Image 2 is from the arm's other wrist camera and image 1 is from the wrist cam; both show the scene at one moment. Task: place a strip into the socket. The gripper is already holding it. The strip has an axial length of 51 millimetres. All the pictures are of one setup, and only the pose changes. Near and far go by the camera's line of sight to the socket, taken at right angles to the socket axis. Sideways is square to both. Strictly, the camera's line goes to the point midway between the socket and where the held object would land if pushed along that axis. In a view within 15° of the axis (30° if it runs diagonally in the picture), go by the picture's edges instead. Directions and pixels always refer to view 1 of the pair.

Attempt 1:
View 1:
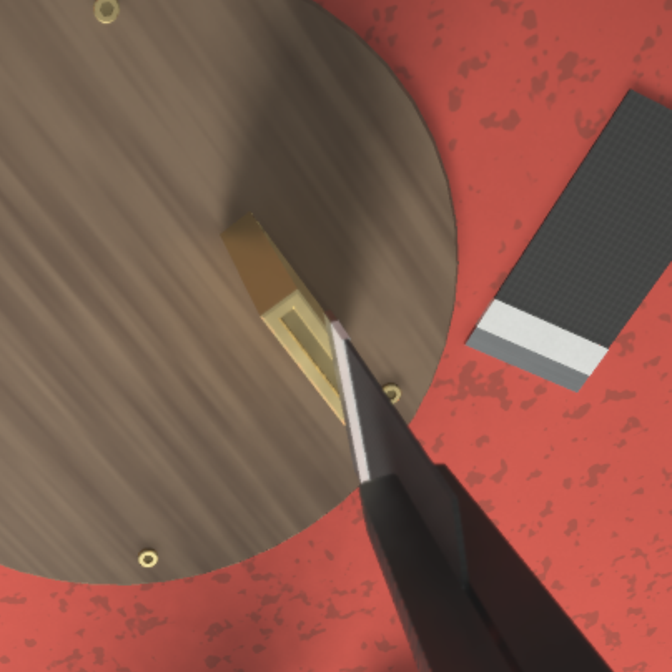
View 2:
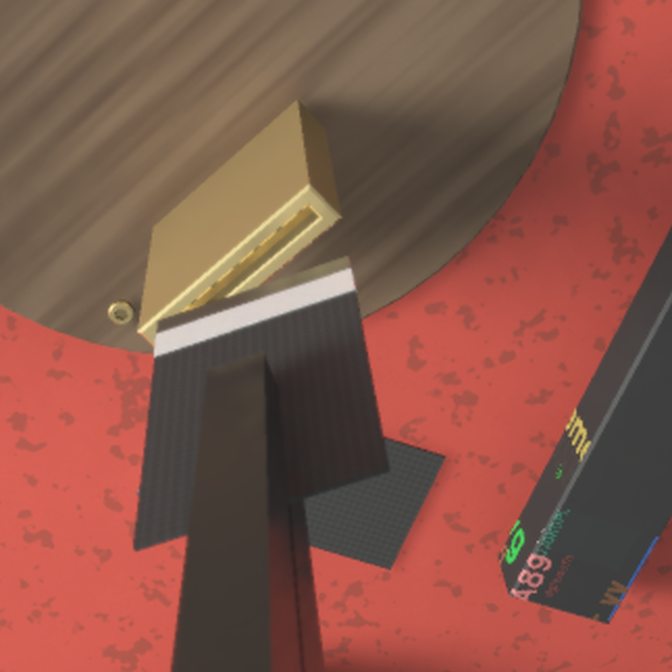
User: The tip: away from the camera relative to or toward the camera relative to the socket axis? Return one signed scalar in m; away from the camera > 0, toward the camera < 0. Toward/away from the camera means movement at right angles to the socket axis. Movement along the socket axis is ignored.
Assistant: -0.0027
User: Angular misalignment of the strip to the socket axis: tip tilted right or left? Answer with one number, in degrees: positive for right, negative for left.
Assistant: -1
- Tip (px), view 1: (342, 393)
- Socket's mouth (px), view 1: (337, 380)

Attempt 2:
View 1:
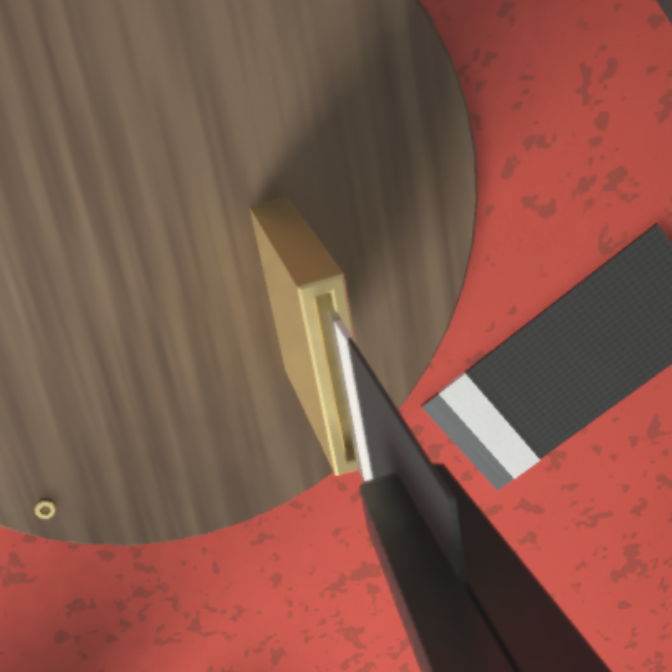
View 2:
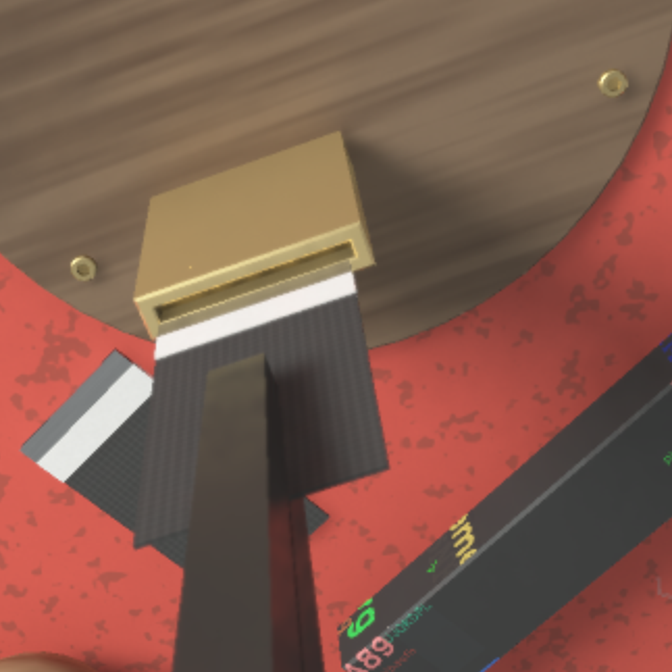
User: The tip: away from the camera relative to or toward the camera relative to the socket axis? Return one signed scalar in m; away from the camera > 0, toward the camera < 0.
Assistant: 0.0000
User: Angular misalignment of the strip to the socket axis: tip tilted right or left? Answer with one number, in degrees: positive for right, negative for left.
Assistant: 0
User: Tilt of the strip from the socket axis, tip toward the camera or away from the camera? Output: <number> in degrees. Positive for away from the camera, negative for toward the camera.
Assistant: 0
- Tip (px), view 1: (346, 393)
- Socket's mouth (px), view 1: (340, 381)

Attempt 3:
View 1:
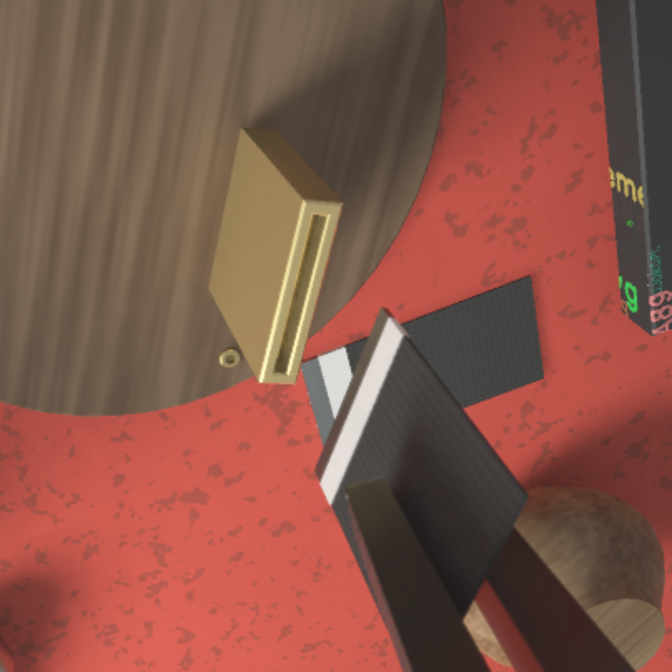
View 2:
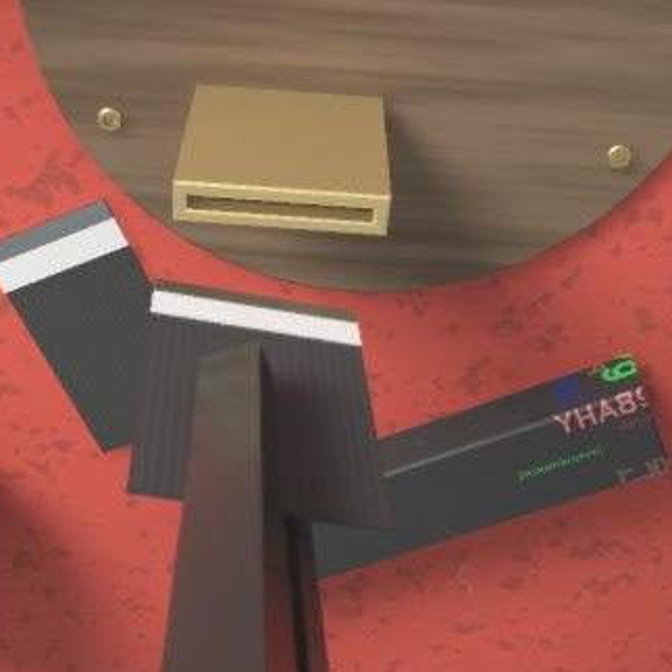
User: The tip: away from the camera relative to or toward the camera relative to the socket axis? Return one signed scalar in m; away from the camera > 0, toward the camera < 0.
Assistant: 0.0016
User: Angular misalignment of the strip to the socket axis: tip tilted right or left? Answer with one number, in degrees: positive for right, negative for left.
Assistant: 2
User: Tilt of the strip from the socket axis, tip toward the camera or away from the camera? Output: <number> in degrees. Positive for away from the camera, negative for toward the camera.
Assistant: 6
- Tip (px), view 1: (349, 392)
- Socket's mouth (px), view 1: (300, 298)

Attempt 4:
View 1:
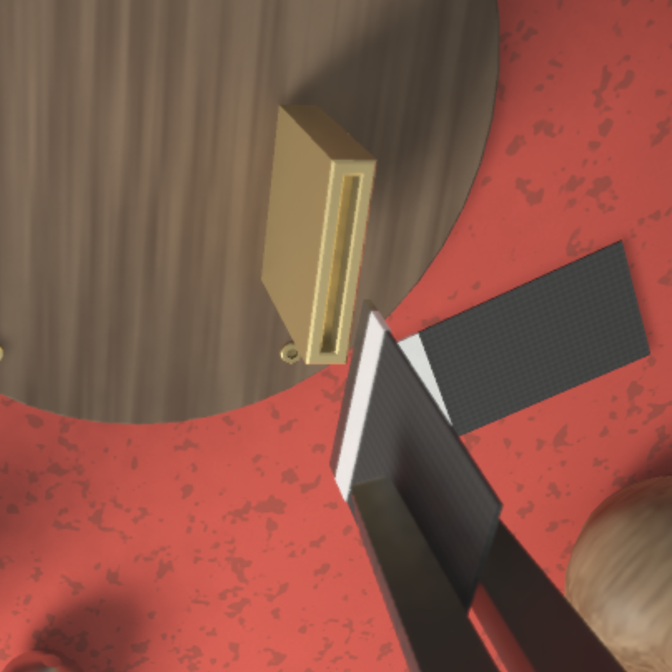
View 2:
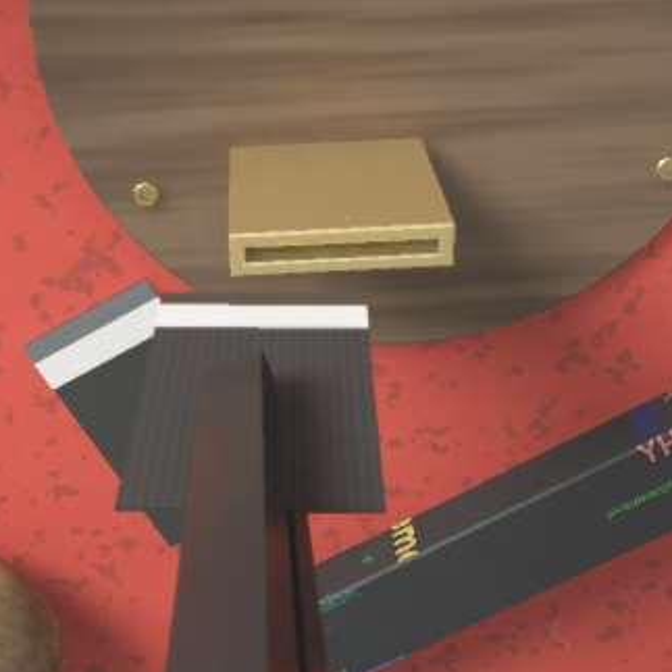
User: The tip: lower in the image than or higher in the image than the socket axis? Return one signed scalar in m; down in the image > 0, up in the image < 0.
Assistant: 0.0114
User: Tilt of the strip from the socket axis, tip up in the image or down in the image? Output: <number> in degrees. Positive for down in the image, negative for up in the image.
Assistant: -2
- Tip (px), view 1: (348, 385)
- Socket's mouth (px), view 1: (340, 268)

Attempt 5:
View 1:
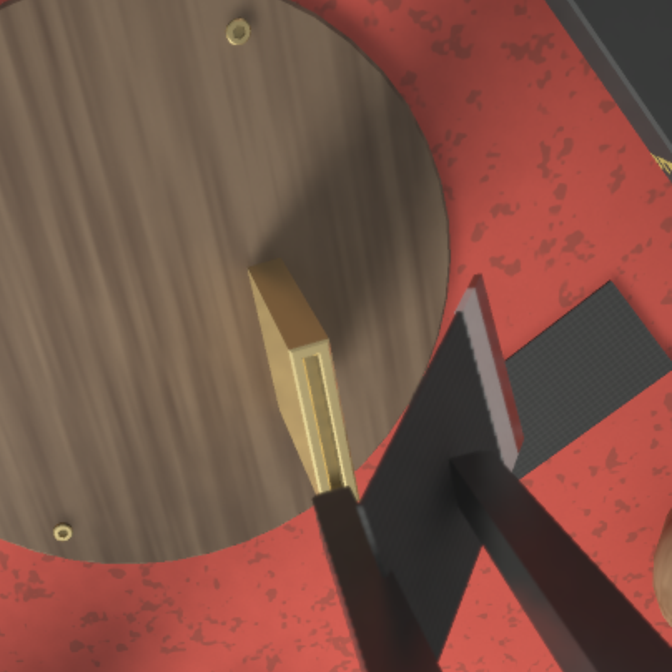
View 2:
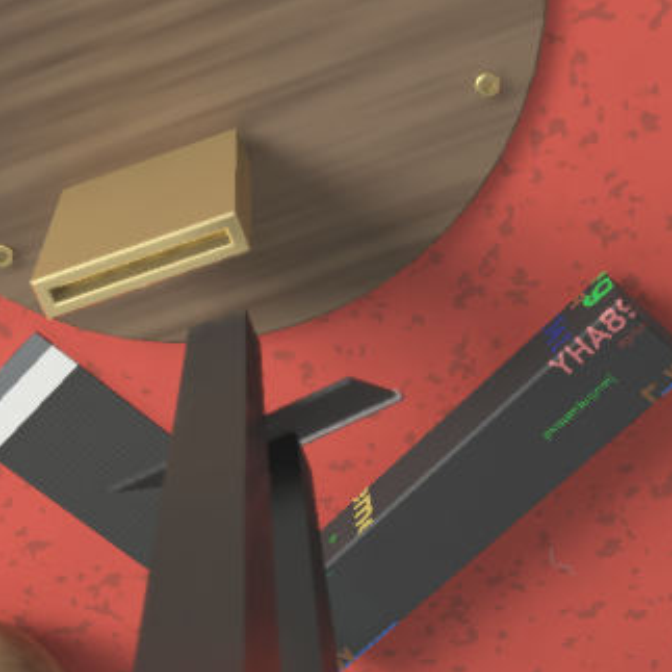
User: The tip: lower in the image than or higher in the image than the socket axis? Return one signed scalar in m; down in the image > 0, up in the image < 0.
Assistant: -0.0237
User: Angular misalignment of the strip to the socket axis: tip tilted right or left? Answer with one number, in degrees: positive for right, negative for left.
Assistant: 30
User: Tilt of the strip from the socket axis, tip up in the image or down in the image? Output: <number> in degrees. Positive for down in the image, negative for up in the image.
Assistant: -11
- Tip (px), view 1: (500, 359)
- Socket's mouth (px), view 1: (326, 429)
